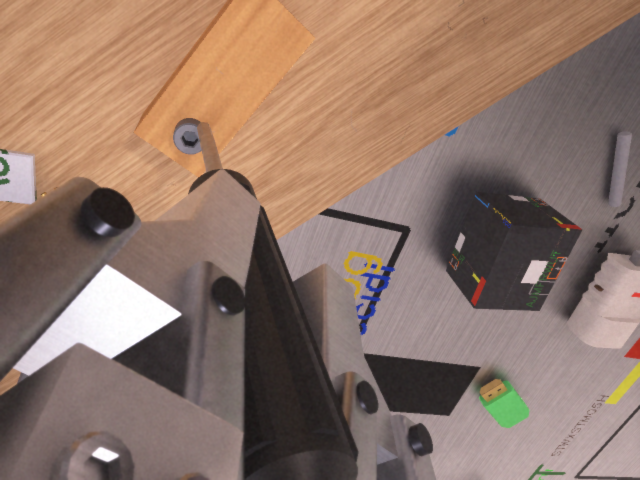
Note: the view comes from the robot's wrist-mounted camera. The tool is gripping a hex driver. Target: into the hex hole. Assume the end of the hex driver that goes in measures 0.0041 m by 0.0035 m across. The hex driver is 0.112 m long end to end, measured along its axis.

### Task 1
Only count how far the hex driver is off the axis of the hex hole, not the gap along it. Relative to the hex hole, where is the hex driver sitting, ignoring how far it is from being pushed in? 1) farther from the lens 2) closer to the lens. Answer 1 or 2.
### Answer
2
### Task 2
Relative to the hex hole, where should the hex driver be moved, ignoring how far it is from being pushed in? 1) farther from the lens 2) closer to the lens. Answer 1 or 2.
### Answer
1
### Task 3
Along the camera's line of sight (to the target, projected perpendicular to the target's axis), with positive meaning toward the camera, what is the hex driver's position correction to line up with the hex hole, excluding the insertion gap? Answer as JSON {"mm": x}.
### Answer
{"mm": -5.7}
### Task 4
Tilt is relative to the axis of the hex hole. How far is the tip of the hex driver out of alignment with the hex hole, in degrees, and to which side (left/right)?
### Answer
7 degrees, left
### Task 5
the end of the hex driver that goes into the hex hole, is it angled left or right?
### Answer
left
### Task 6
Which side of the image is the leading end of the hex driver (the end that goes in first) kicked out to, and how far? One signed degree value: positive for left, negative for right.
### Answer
7°
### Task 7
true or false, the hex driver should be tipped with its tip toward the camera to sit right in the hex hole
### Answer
false
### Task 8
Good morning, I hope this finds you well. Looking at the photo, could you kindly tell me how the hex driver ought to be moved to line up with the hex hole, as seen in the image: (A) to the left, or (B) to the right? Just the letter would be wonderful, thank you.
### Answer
A
